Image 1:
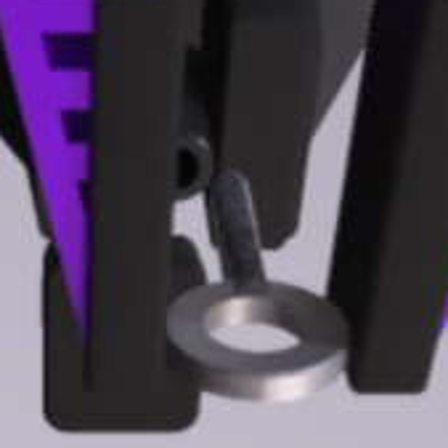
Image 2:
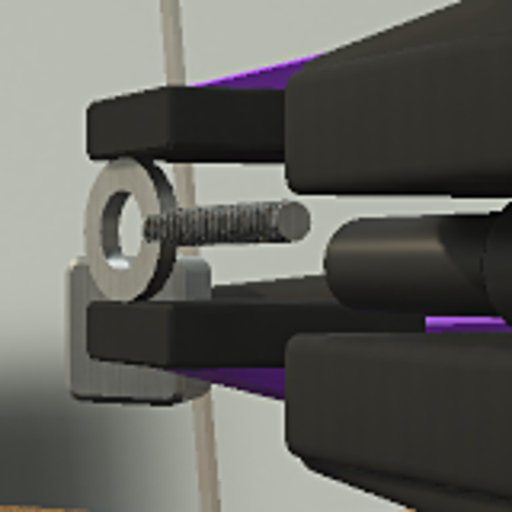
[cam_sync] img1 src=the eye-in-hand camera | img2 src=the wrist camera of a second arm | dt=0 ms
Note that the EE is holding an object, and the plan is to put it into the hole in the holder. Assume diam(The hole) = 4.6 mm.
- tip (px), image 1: (228, 190)
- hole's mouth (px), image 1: (178, 168)
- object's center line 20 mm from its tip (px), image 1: (246, 291)
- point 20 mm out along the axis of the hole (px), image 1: (190, 258)
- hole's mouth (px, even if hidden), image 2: (360, 264)
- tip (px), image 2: (293, 221)
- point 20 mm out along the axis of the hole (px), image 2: (213, 264)
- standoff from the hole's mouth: 12.8 mm
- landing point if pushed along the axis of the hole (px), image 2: (395, 216)
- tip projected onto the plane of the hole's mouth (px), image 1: (217, 136)

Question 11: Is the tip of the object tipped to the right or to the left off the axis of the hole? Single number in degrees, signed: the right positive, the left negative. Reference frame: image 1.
+0.3

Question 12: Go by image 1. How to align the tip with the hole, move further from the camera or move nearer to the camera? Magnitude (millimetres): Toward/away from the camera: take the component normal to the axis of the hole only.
2.4 mm further

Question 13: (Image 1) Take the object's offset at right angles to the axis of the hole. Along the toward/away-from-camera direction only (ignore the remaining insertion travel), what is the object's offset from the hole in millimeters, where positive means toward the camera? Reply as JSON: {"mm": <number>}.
{"mm": 2.4}

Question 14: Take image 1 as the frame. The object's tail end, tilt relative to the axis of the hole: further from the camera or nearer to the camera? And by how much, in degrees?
0.1° nearer
